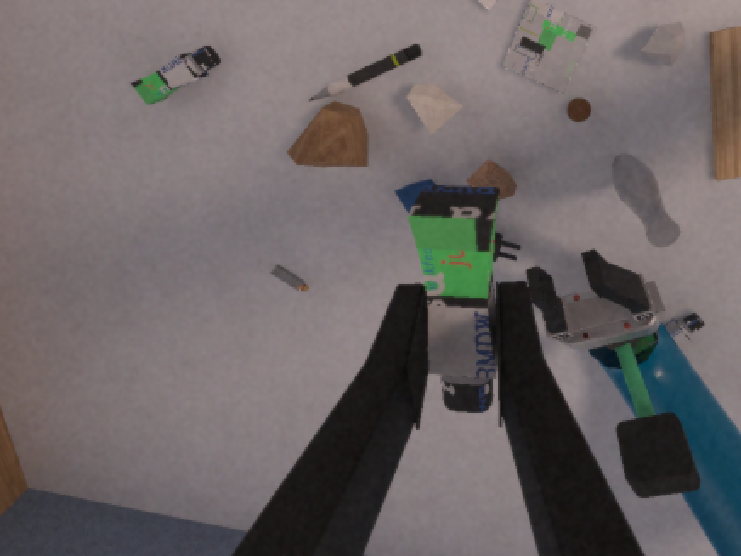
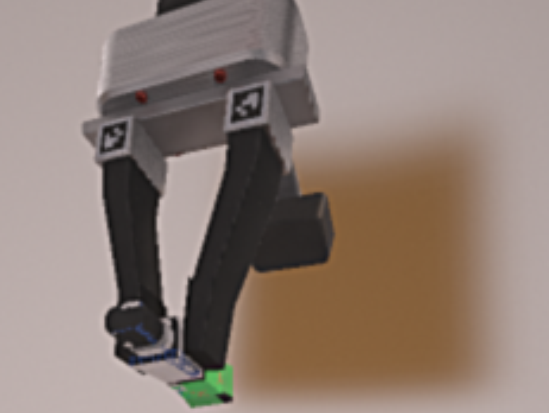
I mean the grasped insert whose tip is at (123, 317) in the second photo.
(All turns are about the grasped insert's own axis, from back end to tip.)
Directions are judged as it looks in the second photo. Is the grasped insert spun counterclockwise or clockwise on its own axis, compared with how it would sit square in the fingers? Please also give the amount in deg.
counterclockwise, 6°
